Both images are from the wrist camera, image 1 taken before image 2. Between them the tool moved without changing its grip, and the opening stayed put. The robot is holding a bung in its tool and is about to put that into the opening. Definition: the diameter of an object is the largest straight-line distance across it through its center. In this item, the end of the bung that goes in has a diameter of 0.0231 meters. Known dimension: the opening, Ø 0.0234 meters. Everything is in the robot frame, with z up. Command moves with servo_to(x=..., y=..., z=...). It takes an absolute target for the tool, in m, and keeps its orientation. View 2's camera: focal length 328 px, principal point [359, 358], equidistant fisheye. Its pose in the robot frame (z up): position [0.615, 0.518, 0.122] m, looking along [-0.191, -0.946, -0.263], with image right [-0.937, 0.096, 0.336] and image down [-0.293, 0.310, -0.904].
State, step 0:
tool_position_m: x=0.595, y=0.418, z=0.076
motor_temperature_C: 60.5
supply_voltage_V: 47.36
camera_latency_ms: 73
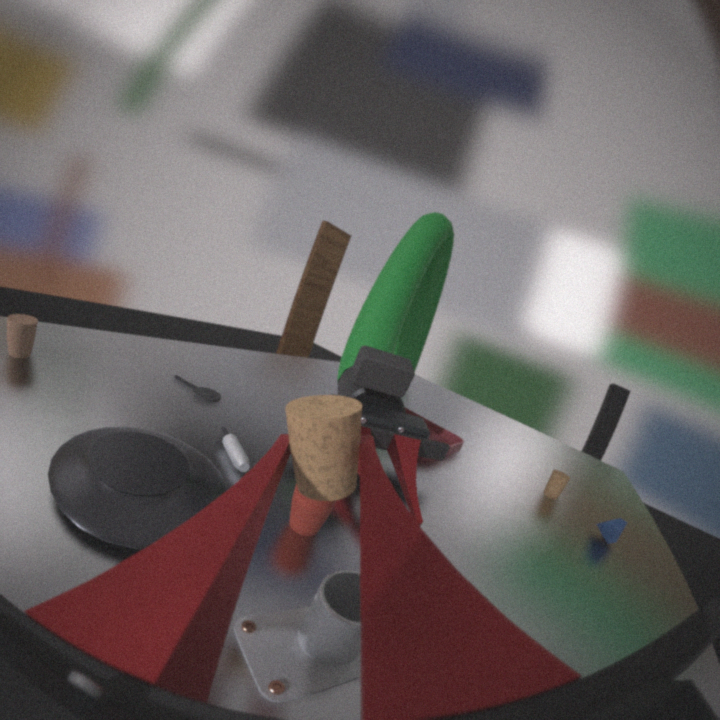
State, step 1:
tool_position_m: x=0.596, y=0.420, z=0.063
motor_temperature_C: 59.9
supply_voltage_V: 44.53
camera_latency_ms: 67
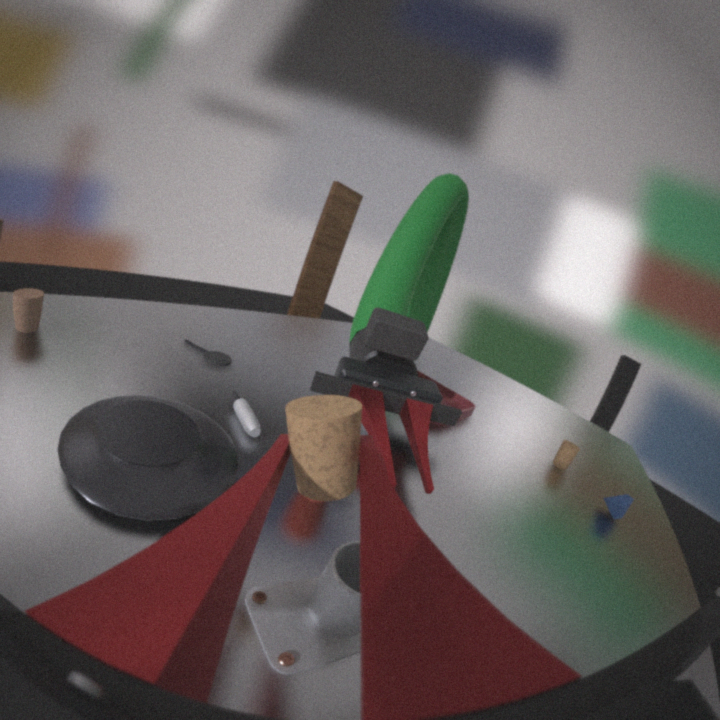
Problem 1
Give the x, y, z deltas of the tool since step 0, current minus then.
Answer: x=0.001, y=0.002, z=-0.013

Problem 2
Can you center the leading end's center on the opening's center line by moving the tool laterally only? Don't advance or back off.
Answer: servo_to(x=0.577, y=0.443, z=0.063)

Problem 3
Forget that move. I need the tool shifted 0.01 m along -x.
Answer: servo_to(x=0.586, y=0.420, z=0.063)
